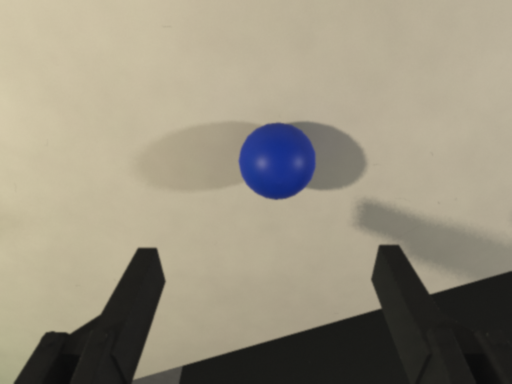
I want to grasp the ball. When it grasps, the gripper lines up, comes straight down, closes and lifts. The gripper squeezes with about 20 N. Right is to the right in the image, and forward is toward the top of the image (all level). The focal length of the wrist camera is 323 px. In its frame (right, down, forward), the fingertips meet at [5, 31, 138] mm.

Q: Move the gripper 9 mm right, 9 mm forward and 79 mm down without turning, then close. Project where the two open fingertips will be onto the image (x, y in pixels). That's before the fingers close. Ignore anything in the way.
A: [207, 163] and [355, 160]

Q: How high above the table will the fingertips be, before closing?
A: 29 mm

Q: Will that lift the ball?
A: Yes
